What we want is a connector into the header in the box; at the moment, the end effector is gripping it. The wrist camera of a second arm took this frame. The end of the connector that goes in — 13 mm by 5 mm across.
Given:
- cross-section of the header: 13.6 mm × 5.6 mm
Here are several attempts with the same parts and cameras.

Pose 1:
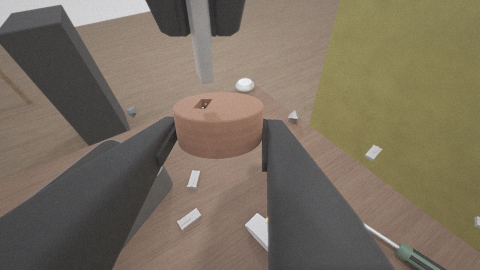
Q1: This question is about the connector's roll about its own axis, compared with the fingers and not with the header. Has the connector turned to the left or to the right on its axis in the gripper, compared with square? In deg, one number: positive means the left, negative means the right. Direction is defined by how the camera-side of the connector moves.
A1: -24.7
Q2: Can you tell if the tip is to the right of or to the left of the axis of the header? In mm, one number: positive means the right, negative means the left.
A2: +2

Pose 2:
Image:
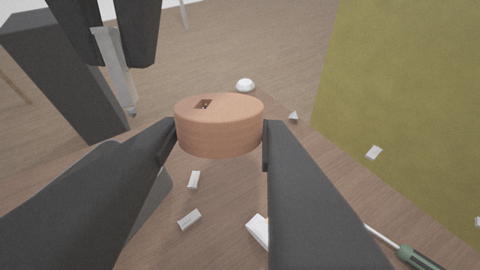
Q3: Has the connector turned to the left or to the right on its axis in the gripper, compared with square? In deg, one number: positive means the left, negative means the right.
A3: -22.1
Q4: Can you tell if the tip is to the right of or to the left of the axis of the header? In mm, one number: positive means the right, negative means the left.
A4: -30

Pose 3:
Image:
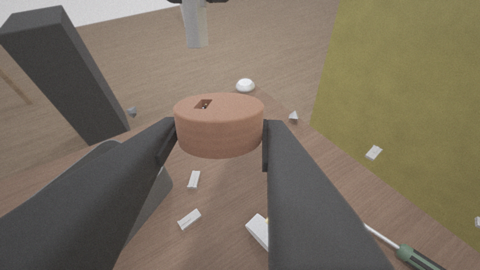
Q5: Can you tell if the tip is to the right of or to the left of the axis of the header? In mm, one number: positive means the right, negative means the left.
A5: 0

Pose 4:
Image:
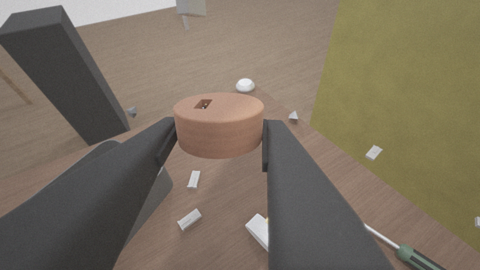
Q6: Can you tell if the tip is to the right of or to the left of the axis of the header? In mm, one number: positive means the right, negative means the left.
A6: -1

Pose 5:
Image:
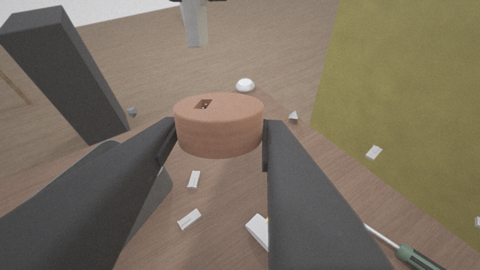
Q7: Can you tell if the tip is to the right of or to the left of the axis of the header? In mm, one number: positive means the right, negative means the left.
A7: 0

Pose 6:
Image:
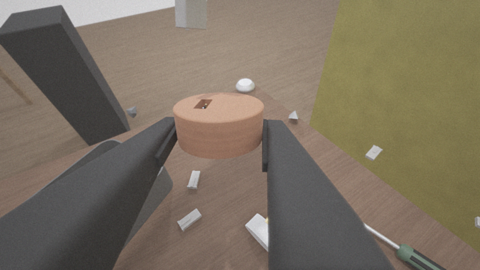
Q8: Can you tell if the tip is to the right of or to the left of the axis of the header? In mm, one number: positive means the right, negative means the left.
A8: -2

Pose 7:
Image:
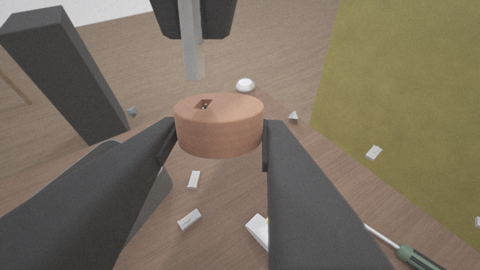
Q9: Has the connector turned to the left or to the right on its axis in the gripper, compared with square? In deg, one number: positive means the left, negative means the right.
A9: -7.5
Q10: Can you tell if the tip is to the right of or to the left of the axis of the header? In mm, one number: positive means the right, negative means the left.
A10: -2
